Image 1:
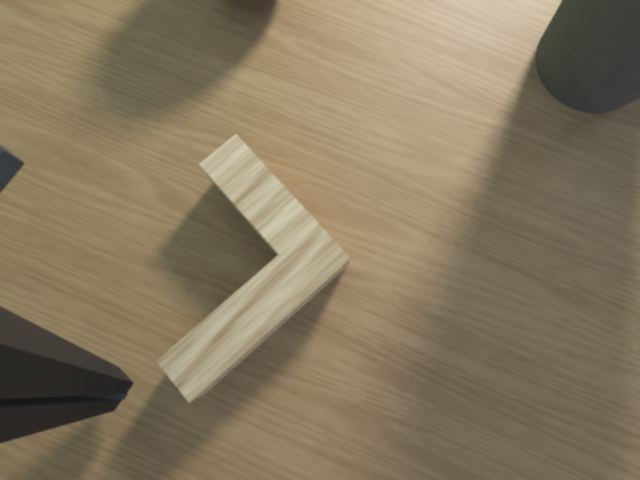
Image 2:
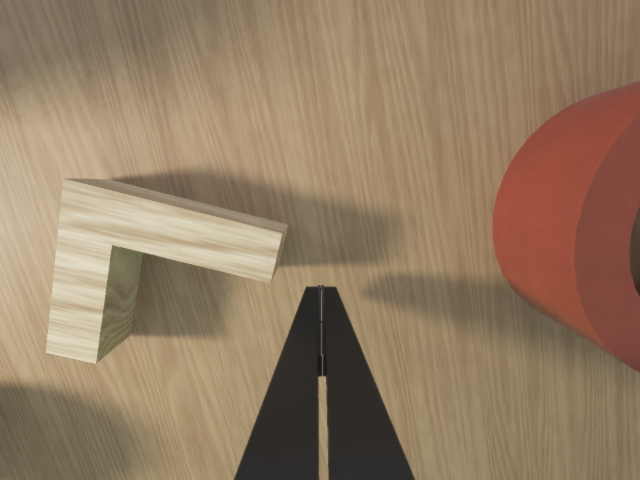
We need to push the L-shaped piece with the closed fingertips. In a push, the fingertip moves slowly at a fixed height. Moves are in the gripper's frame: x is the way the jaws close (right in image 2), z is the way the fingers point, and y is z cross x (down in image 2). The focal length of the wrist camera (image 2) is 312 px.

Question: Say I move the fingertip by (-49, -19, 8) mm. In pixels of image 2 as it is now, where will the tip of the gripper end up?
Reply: (206, 251)

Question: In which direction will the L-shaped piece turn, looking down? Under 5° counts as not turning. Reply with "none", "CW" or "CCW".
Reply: CCW

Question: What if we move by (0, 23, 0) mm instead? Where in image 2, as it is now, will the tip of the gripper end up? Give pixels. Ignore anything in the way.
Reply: (321, 328)

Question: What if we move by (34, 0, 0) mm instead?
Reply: (397, 293)
